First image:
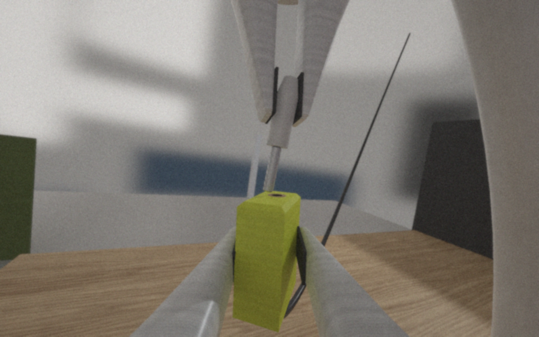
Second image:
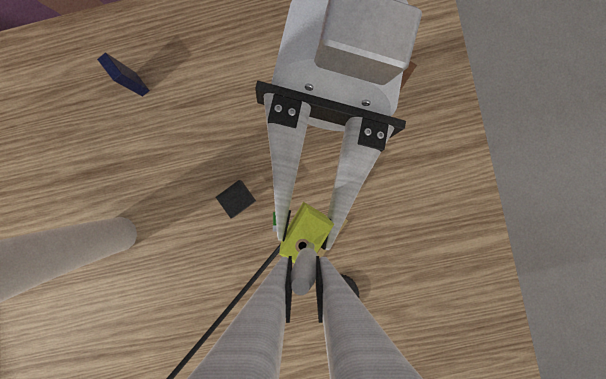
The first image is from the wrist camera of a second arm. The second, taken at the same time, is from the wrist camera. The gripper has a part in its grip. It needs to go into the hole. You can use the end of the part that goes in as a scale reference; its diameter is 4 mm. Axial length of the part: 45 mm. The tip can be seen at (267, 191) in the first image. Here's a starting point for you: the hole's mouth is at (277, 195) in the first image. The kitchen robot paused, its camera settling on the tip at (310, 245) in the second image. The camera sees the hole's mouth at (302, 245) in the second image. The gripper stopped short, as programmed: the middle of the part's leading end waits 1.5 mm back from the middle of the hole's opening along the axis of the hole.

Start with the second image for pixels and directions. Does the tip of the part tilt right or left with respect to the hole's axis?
right
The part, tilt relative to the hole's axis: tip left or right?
right
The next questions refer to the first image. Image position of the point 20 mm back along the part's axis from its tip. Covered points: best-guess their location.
(277, 141)
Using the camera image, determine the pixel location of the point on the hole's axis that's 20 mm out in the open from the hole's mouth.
(279, 145)
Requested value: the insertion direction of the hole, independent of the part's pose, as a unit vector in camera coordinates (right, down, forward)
[-0.05, 1.00, 0.07]
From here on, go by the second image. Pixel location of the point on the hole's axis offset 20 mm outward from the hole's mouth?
(305, 259)
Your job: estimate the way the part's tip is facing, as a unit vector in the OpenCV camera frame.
[0.10, -0.04, 0.99]
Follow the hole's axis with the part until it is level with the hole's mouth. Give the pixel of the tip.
(310, 245)
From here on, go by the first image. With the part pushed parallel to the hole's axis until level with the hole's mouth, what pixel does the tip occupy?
(267, 195)
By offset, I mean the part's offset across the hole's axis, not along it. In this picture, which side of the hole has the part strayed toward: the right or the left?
It has strayed toward the left.
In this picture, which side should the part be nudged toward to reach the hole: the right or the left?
It should be nudged toward the right.
